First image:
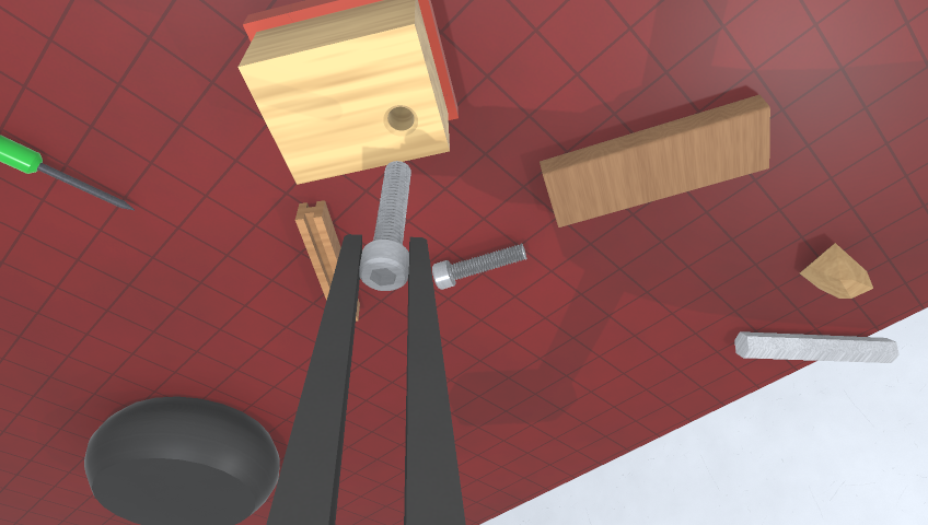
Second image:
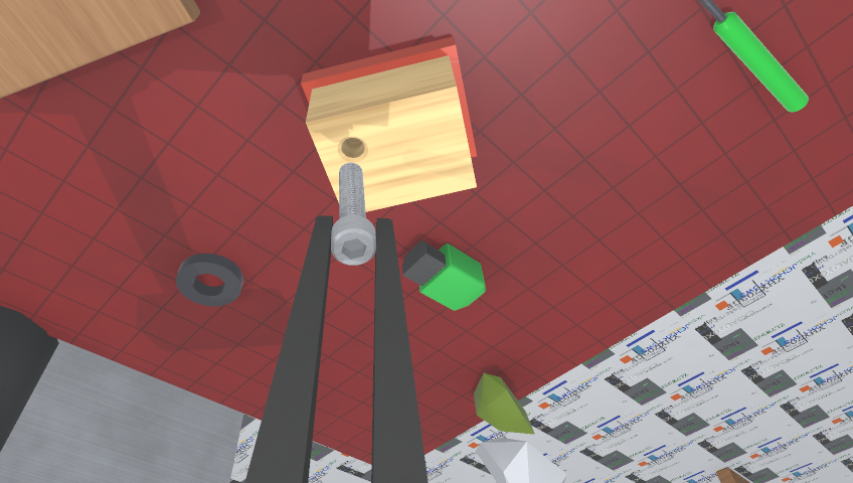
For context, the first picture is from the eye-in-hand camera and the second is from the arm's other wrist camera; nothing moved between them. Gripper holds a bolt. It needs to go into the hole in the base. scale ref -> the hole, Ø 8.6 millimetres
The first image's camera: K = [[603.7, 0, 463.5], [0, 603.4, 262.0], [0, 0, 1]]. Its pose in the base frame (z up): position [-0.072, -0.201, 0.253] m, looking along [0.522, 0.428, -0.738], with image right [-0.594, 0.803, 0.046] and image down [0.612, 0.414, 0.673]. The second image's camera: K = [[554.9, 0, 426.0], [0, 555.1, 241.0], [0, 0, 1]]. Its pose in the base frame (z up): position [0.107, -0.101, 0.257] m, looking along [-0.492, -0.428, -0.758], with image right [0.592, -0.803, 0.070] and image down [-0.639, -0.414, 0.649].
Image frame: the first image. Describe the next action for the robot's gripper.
Tilt the bolt's tail end 2.8° to the right and 4.8° toward the viewer, pivoting on its tip. Shift the bolt 4 mm toward the viewer. Then guide it straight in.
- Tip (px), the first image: [398, 170]
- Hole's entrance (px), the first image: [400, 120]
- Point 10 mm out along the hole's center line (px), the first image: [399, 137]
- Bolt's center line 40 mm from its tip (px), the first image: [384, 269]
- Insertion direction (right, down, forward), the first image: [-0.05, -0.67, 0.74]
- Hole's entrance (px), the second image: [352, 149]
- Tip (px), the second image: [350, 172]
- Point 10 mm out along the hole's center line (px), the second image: [352, 164]
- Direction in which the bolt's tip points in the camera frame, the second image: [-0.13, -0.58, 0.80]
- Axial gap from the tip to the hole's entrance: 22 mm
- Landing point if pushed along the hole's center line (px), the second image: [352, 138]
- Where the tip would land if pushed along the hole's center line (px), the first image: [400, 133]
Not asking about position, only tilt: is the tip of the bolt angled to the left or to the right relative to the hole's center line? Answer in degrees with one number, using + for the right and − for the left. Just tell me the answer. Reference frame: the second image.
-2.8
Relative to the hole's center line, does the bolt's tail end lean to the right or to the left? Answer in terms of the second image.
Right
